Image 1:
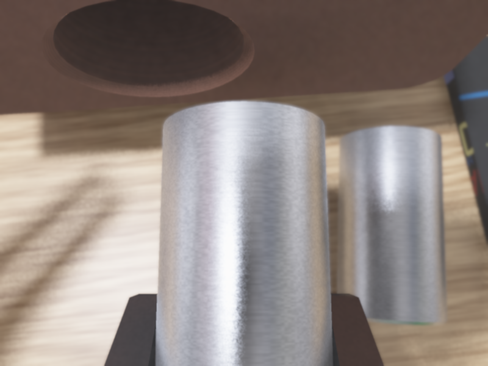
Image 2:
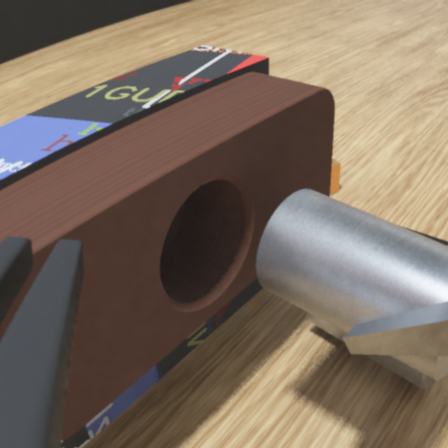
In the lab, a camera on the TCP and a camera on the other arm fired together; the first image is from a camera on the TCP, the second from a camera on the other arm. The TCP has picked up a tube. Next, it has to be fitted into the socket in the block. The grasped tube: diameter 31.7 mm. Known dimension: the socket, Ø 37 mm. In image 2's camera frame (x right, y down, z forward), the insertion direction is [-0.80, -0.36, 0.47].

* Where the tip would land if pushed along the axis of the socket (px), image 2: [248, 223]
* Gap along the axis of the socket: 16 mm

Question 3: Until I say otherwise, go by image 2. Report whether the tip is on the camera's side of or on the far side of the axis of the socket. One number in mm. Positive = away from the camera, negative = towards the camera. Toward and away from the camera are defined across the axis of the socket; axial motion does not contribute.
+14

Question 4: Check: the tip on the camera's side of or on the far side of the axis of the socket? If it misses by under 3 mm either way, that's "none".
Far side
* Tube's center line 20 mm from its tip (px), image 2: [350, 268]

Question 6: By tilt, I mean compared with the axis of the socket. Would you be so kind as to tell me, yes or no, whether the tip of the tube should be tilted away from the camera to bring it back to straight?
No
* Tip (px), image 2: [291, 240]
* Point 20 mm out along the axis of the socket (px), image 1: [156, 154]

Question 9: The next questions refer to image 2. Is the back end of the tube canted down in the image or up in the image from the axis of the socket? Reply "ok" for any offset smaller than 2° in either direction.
Down

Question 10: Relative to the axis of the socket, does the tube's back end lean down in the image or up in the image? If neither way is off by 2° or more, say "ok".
Down
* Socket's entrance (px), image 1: [152, 58]

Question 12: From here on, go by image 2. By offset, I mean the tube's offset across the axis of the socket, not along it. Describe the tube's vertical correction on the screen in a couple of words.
Move it down

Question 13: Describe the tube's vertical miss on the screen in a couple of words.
Too far up
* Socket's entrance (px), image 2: [211, 245]
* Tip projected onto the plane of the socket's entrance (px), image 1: [238, 57]
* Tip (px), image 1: [244, 130]
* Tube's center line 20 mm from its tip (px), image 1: [244, 231]

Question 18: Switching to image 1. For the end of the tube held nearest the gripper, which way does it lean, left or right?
left
